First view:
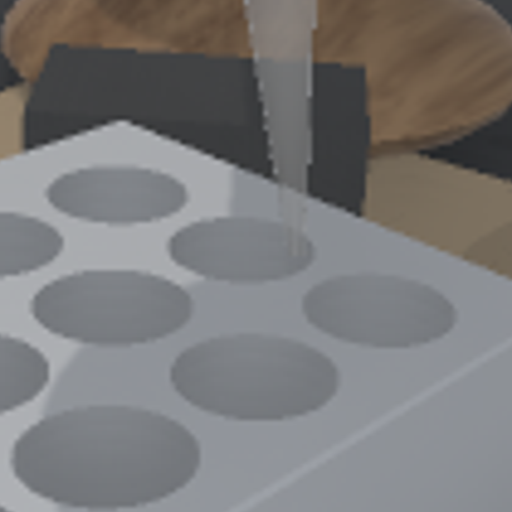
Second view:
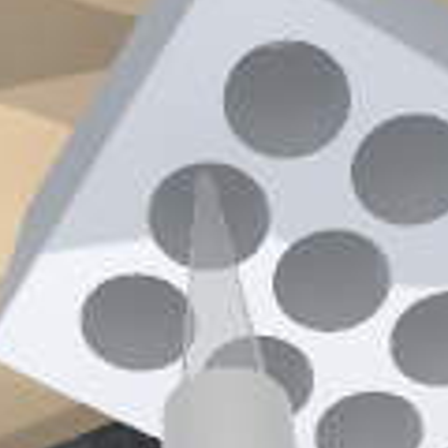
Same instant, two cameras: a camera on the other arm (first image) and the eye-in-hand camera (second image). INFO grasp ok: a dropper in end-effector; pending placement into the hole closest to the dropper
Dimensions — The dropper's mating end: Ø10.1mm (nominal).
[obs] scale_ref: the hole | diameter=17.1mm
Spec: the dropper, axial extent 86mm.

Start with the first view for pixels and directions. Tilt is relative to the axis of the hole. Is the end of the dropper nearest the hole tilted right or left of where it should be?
right
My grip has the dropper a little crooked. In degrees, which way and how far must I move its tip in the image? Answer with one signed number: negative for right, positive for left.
7°
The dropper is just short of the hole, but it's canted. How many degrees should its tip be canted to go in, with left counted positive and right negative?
+7°
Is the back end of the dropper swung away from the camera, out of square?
No
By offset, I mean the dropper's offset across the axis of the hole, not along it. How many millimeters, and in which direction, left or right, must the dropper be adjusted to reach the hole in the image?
6 mm, left
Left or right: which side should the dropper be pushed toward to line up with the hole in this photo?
left
